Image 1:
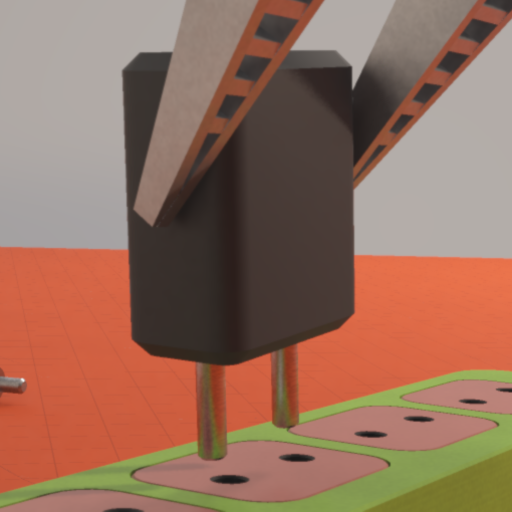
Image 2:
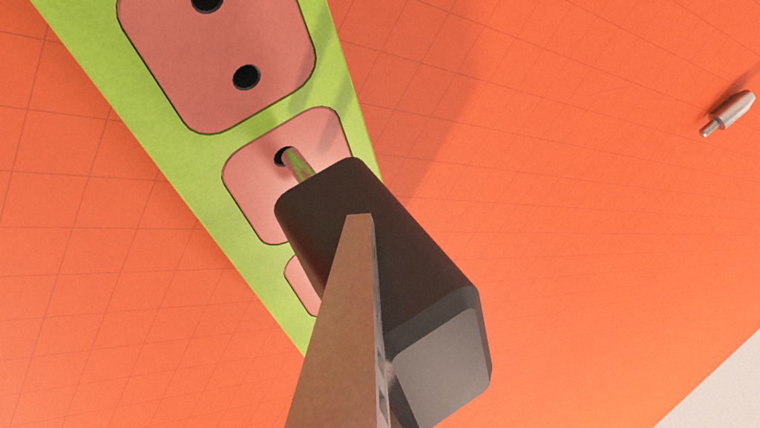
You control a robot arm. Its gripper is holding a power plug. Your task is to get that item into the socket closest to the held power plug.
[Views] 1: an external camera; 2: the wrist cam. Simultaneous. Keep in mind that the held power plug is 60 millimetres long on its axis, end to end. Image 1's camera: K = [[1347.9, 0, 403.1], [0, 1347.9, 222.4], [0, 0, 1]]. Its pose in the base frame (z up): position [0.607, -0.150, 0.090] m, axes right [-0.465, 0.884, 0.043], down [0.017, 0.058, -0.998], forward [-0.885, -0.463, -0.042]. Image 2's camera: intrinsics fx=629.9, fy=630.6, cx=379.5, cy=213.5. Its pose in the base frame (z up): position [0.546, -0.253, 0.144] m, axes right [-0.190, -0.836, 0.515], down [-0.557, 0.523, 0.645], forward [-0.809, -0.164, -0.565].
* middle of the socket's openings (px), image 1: [264, 468]
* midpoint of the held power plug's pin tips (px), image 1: [250, 440]
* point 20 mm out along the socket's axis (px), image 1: [269, 341]
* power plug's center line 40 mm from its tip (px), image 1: [244, 183]
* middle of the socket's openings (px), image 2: [297, 181]
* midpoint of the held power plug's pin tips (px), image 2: [302, 183]
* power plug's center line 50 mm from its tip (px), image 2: [416, 335]
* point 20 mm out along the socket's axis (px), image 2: [336, 235]
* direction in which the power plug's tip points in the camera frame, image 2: [-0.49, -0.58, 0.65]
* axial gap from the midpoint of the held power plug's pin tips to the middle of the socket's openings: 5 mm
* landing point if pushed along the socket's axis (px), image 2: [293, 170]
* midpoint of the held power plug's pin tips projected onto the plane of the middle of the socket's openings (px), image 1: [249, 472]
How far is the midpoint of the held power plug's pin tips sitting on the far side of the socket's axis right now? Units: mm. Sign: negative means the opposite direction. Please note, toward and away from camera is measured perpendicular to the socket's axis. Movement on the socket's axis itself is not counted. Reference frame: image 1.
-3
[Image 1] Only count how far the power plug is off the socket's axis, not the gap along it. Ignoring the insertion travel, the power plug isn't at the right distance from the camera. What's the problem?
It's too close to the camera.
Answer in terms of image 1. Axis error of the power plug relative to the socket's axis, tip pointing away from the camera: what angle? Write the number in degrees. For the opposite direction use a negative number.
5.1
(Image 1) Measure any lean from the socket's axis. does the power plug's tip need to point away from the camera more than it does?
no
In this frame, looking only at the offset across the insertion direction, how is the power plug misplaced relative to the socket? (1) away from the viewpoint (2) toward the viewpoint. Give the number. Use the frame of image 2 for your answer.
2
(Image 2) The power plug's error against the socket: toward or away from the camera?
Toward
